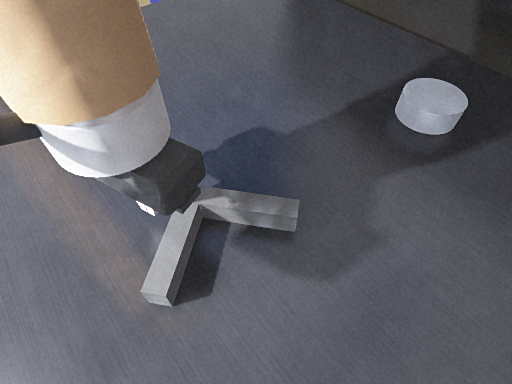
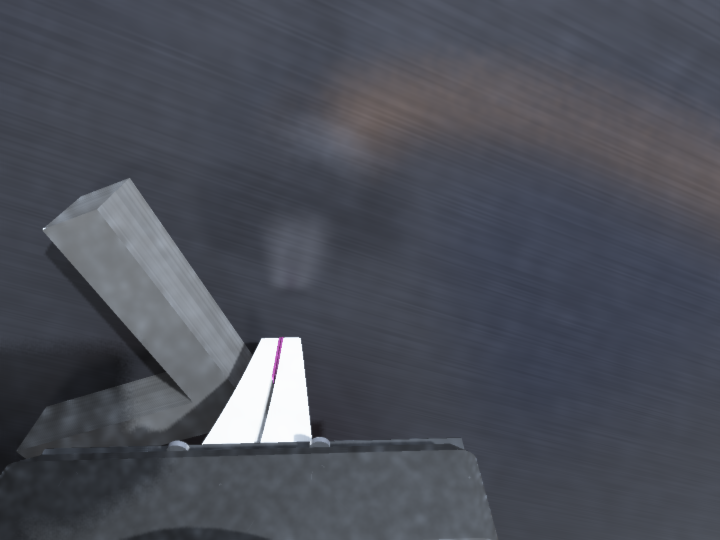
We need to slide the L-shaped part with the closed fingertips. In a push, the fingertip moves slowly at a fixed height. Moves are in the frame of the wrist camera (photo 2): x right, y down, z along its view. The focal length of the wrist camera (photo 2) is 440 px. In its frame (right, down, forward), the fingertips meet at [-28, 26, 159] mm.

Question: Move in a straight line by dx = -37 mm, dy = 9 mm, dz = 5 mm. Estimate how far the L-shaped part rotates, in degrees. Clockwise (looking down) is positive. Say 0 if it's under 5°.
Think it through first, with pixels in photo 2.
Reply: The push goes from [281, 341] to [186, 363].
In photo 2, it goes mostly left.
The center of mass is at [152, 368]. Projected to the push's height, it's at [149, 375].
The push's line passes through the center of mass.
Pushing left, through the center of mass, slides it with almost no turn.
Answer: 0

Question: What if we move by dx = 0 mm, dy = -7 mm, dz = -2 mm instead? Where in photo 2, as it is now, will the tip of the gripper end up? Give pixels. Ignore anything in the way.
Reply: [280, 323]

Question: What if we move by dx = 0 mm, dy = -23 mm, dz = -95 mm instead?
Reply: [166, 287]

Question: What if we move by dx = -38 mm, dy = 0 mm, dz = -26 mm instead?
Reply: [140, 355]

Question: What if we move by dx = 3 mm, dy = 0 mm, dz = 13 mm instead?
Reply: [295, 335]
